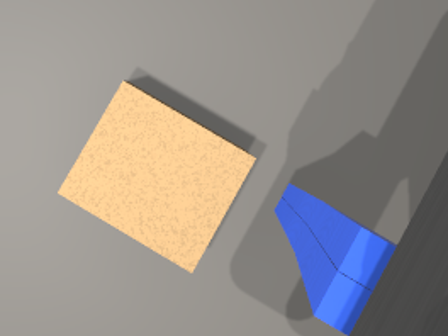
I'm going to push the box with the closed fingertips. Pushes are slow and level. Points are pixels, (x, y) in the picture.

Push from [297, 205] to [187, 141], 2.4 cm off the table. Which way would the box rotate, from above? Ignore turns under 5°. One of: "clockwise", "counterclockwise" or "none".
counterclockwise
